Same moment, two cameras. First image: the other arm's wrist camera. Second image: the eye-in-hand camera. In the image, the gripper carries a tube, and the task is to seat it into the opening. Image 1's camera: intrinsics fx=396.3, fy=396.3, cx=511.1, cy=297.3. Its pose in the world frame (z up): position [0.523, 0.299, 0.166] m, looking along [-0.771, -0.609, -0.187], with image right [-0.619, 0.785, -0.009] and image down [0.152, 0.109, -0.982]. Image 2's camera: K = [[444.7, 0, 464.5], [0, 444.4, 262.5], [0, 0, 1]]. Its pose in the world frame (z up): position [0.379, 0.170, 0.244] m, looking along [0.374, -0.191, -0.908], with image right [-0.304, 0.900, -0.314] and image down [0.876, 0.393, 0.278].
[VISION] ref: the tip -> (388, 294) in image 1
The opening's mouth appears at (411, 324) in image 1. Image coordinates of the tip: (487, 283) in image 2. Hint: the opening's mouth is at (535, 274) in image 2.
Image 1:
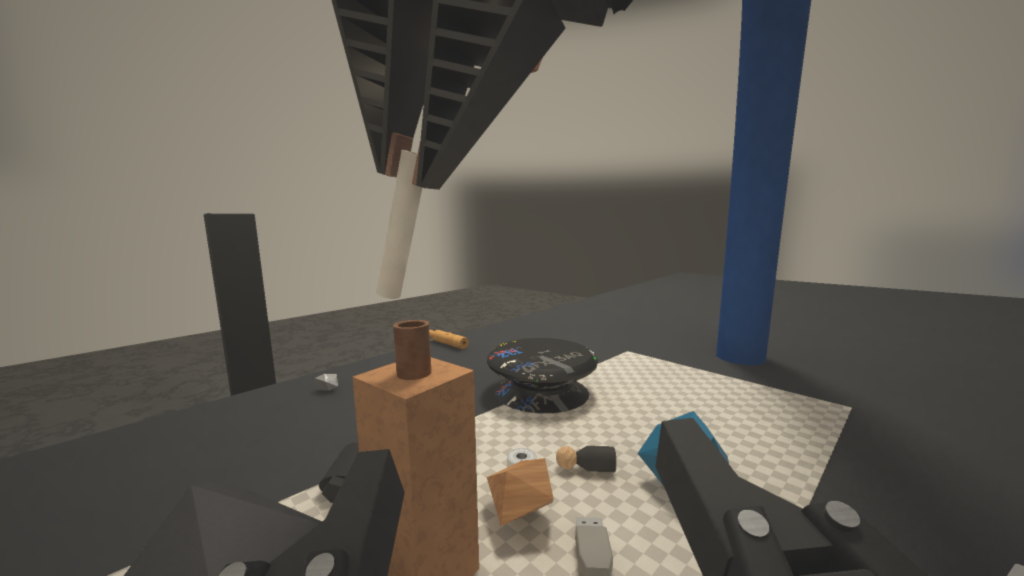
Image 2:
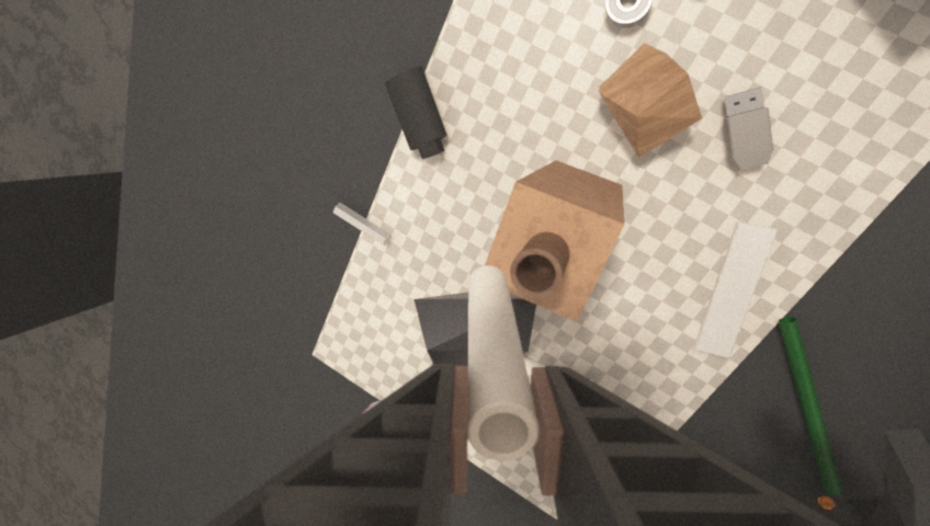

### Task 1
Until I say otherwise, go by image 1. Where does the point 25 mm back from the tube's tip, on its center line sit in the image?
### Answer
(399, 237)
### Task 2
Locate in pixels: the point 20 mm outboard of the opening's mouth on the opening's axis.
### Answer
(408, 276)
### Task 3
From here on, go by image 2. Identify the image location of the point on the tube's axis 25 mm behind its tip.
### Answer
(492, 326)
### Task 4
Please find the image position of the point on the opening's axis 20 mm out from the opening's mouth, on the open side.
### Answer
(521, 298)
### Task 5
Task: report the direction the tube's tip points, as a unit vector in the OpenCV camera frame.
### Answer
[0.01, -0.32, 0.95]
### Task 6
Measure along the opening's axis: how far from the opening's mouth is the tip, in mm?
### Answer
12.3 mm
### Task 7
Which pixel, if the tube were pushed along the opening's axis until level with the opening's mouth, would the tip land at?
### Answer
(499, 270)
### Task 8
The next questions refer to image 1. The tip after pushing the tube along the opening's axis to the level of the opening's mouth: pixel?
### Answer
(390, 322)
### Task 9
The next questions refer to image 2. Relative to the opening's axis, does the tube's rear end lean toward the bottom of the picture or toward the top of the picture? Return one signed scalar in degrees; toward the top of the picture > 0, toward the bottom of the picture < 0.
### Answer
-1
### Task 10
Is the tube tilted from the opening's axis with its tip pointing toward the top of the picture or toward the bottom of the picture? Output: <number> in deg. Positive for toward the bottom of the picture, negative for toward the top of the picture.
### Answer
-1
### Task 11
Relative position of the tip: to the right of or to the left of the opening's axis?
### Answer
left
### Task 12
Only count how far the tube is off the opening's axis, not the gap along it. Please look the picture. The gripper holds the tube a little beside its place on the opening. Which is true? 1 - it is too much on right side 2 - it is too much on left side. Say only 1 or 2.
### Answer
2
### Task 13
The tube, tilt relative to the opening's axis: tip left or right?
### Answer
left
